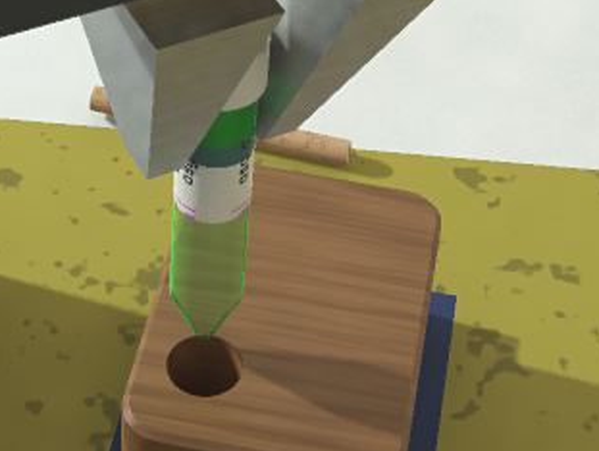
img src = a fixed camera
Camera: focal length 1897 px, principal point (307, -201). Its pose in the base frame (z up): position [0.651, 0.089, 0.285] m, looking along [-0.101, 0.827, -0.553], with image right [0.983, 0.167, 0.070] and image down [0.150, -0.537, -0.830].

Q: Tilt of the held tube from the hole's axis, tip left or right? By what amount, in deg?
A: 0 deg
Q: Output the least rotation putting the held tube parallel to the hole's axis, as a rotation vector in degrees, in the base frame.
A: [0, 0, 0]
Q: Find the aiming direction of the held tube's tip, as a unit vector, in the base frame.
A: [0.00, 0.00, -1.00]
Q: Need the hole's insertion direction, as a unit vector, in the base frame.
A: [0.00, 0.00, -1.00]
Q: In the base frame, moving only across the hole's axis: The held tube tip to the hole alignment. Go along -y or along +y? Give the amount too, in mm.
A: 4.1 mm -y
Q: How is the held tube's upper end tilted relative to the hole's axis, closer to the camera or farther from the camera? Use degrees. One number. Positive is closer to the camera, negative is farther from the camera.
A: 0
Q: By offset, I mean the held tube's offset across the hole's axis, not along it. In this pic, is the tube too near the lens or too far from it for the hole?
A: Too far
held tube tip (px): (204, 332)
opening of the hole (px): (204, 365)
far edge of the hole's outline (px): (206, 334)
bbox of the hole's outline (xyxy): [166, 334, 243, 396]
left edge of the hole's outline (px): (166, 363)
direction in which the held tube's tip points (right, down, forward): [-0.07, 0.83, 0.55]
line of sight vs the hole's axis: 40 deg
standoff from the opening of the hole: 3.0 mm
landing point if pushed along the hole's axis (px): (203, 344)
